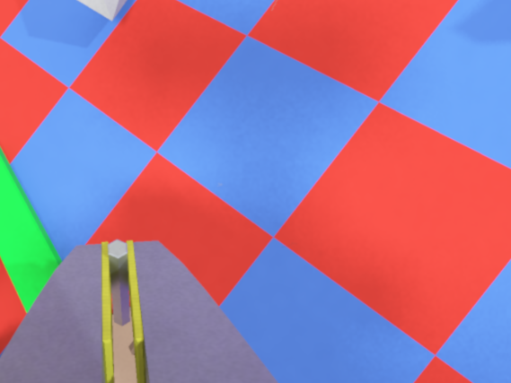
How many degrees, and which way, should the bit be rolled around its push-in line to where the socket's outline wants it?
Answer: 19° counterclockwise.

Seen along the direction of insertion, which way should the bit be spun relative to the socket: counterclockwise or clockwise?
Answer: It should be spun counterclockwise.

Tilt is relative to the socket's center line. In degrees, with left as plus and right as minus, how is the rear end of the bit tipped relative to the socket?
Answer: -3°

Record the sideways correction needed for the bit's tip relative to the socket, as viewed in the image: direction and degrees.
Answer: Right, 3°

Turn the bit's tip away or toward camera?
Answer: away

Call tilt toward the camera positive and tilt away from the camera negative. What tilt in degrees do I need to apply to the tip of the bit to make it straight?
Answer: -4°

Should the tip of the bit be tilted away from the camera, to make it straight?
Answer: Yes

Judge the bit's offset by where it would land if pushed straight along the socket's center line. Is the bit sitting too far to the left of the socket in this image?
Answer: Yes
